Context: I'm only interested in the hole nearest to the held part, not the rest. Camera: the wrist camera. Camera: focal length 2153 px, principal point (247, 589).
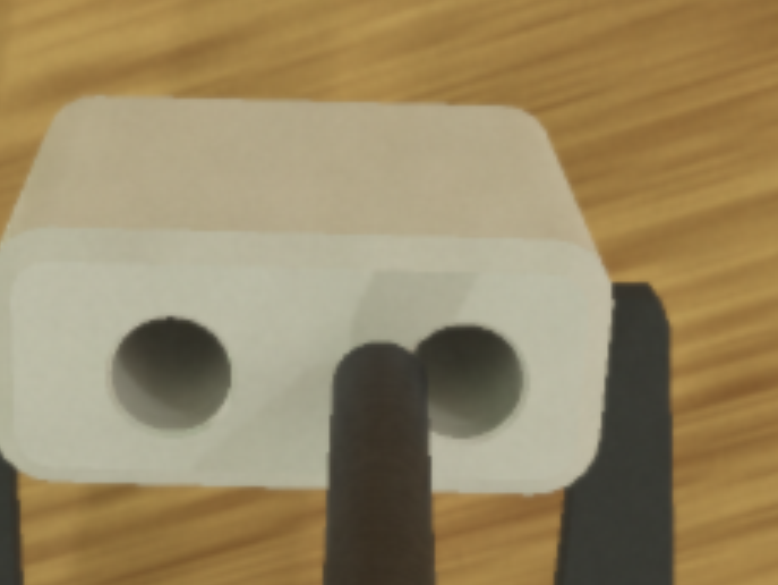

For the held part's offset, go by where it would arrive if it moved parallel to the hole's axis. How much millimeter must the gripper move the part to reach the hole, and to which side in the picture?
6 mm to the right
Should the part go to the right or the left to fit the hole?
It should go to the right.
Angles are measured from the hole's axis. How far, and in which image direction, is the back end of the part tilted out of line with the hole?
2.7° to the left
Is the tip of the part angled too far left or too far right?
Too far right
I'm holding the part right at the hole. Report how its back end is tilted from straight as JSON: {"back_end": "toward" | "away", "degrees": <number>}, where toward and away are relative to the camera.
{"back_end": "away", "degrees": 4.2}
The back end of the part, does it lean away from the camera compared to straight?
Yes
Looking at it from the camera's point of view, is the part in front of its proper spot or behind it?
front
